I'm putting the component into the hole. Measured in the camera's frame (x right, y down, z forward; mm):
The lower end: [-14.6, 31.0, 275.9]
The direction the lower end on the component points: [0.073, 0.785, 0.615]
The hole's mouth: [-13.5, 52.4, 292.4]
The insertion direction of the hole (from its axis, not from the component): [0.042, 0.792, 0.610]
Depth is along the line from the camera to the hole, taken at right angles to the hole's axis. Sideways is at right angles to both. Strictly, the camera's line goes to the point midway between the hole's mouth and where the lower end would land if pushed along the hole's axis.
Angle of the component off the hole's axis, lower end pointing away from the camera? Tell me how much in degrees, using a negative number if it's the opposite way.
0
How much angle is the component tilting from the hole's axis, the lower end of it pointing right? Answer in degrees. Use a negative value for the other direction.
2
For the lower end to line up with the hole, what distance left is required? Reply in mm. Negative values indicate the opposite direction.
0.0
